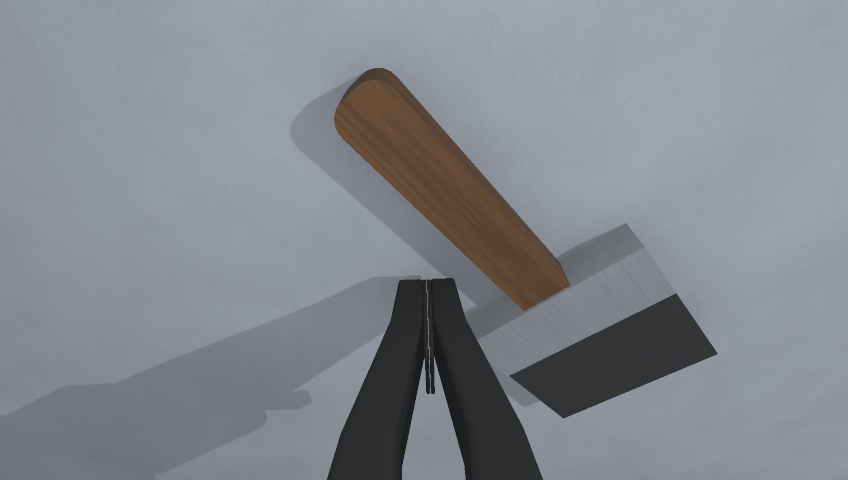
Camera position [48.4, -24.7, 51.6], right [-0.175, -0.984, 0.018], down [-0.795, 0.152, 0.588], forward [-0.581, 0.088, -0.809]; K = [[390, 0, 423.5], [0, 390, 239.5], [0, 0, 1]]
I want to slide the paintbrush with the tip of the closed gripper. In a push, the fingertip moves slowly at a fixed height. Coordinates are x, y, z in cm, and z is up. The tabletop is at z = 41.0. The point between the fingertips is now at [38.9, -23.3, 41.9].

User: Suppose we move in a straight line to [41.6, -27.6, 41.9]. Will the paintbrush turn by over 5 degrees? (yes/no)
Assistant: yes
